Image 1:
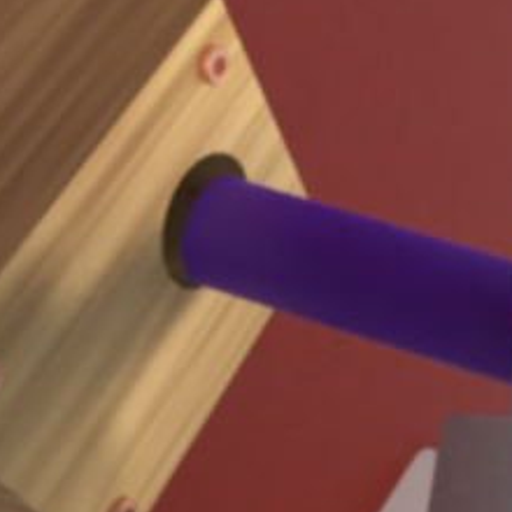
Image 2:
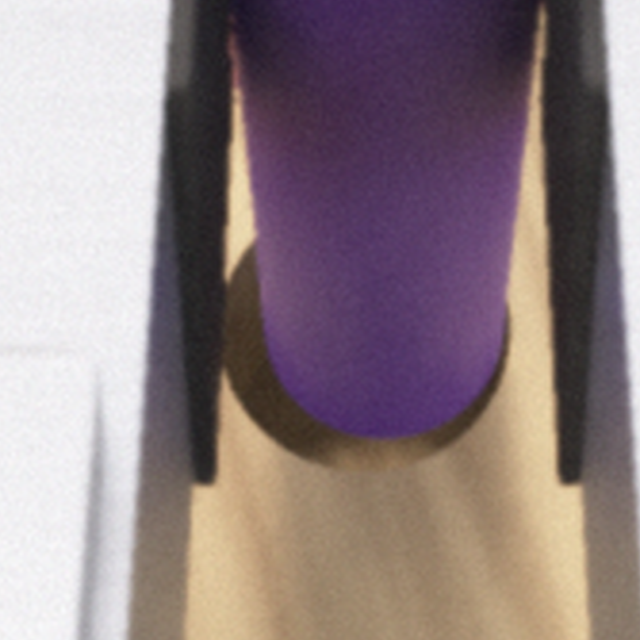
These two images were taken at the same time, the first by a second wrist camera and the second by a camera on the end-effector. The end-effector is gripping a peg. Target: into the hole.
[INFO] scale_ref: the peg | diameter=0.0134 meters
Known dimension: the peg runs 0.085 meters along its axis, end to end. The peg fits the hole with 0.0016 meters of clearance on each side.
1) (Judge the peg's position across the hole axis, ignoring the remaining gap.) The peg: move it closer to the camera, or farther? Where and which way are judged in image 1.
Closer

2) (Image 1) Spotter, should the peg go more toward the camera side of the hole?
Yes

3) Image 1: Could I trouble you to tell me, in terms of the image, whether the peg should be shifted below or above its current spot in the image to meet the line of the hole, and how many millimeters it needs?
Above, 0.8 mm
